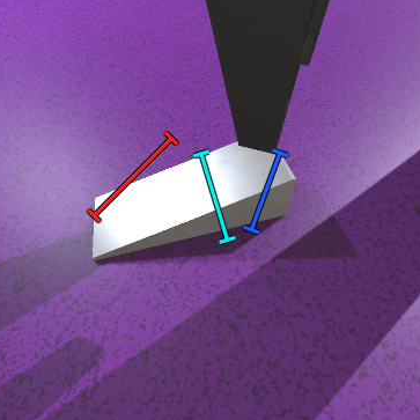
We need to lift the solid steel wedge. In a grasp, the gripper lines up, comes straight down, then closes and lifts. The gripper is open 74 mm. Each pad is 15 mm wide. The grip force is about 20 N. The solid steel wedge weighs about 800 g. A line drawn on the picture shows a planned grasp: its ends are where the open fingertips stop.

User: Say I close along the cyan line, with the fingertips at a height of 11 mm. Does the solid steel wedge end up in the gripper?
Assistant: Yes
